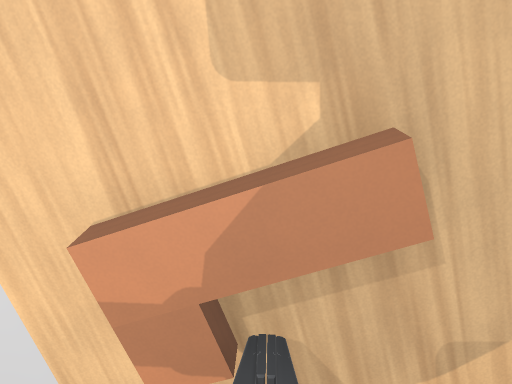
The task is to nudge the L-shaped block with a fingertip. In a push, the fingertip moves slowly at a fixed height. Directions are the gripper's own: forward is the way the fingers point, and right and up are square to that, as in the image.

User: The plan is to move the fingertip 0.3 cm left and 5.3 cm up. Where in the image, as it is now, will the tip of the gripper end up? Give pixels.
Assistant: (259, 158)

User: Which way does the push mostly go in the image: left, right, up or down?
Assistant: up

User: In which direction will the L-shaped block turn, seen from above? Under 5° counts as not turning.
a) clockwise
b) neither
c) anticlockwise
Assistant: c

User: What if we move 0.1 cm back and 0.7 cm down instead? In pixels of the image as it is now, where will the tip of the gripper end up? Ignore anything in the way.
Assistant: (266, 368)

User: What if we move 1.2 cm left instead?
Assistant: (223, 343)

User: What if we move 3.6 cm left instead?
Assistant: (139, 339)
